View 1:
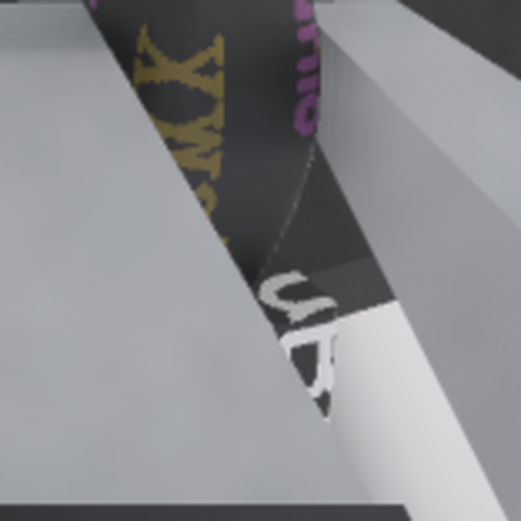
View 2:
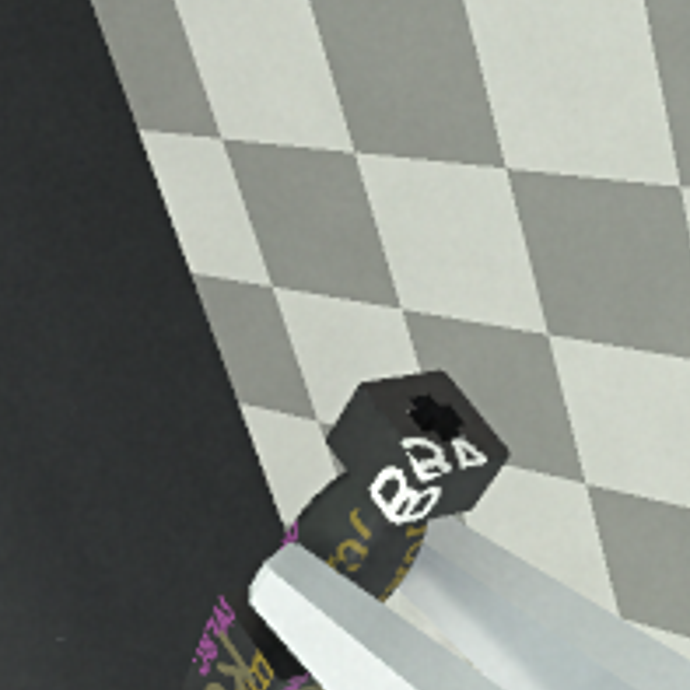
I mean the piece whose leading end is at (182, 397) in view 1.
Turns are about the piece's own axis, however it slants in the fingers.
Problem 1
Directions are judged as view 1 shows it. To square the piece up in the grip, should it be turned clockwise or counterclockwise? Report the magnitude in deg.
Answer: clockwise, 20.3°
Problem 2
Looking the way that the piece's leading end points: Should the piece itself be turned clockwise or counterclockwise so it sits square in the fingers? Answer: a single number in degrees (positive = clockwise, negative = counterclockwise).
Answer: 20.3
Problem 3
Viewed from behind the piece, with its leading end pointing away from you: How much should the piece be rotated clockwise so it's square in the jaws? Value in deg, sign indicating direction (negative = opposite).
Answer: 20.3
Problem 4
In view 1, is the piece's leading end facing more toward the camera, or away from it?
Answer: away
